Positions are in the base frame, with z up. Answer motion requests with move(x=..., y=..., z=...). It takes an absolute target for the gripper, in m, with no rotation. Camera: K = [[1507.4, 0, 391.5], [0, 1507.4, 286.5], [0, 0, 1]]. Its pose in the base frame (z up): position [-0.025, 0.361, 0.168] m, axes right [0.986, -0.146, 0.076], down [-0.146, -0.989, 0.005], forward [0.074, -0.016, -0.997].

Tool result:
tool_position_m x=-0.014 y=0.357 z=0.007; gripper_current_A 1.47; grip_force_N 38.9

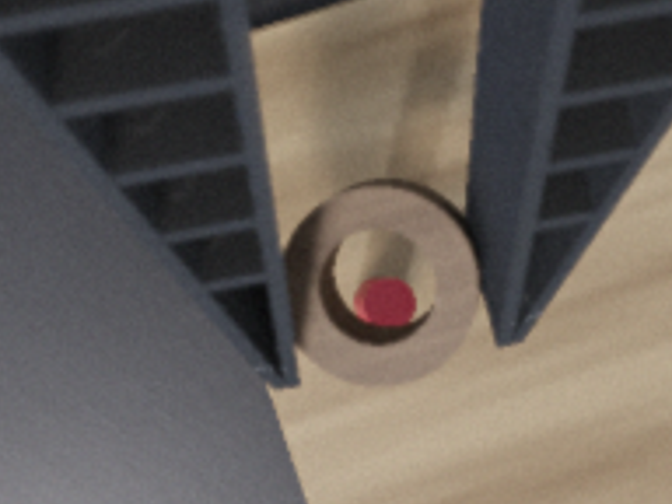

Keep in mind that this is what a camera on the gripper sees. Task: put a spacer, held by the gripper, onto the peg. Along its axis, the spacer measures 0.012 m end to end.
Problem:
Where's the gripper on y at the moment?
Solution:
0.357
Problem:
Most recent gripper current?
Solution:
1.47 A
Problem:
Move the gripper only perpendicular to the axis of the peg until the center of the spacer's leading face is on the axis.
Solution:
move(x=-0.014, y=0.353, z=0.007)
